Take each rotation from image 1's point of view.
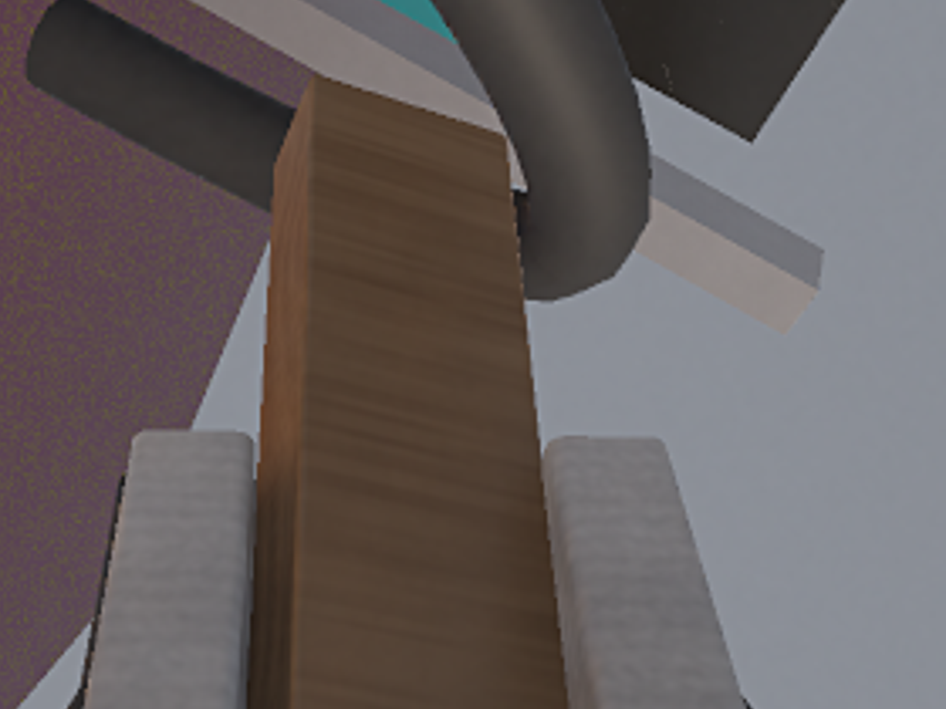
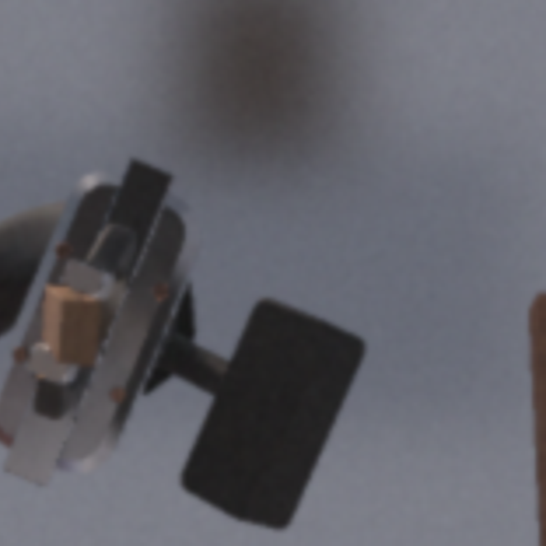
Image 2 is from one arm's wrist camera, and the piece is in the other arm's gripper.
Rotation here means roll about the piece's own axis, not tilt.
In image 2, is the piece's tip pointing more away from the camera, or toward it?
Toward

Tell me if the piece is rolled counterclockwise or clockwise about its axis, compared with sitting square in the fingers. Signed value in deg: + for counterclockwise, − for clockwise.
-19.0

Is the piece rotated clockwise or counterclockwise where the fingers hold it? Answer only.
Clockwise
